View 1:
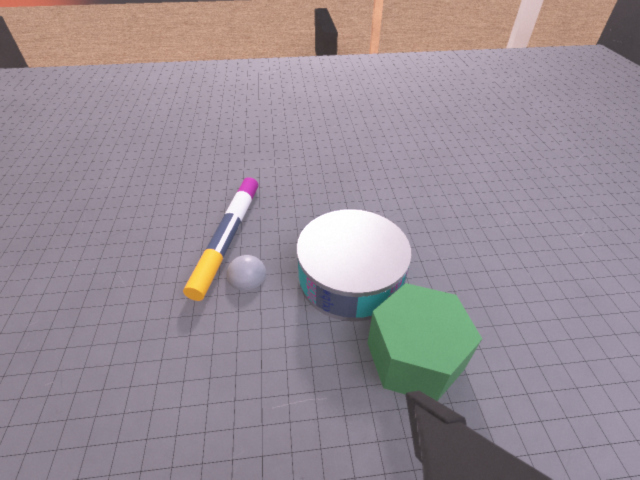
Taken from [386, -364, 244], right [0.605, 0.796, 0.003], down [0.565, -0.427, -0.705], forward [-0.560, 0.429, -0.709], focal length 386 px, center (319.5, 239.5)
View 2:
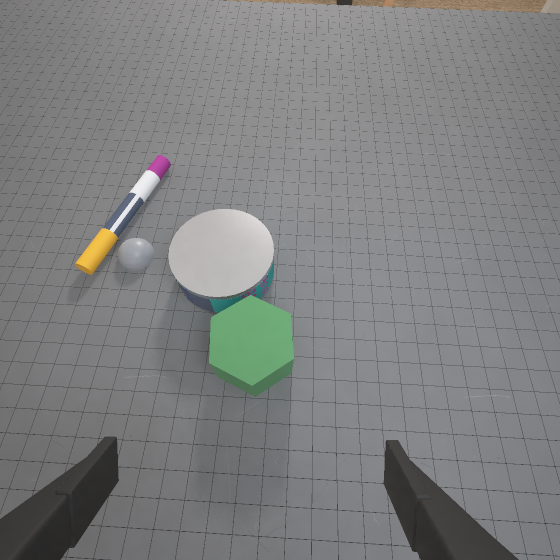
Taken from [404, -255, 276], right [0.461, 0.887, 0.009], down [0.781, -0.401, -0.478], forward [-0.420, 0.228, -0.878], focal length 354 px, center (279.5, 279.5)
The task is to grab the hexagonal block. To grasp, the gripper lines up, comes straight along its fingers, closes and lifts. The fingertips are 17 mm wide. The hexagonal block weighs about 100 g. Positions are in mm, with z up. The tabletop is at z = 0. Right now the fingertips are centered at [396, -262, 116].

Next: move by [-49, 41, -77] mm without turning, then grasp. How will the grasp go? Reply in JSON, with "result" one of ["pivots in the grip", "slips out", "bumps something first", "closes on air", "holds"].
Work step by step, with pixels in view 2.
Open fingertips: [203, 359] and [360, 361]
Their height above the table: 38 mm
Way in: clear.
The fingers overlap it by 7 mm from their tips.
They meet a corner or a slope.
That's too steep for friction to hold.
Answer: {"result": "slips out"}

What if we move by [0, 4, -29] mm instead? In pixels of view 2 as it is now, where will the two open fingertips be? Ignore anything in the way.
[150, 456] and [374, 459]

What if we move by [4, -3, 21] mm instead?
[89, 471] and [399, 475]
